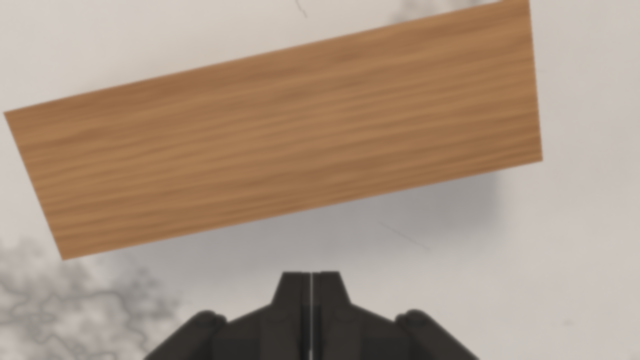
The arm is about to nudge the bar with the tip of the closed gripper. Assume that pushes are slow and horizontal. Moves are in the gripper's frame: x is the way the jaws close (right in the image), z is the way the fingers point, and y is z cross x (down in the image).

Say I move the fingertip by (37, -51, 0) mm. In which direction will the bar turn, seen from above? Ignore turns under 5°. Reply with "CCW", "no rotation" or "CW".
CCW
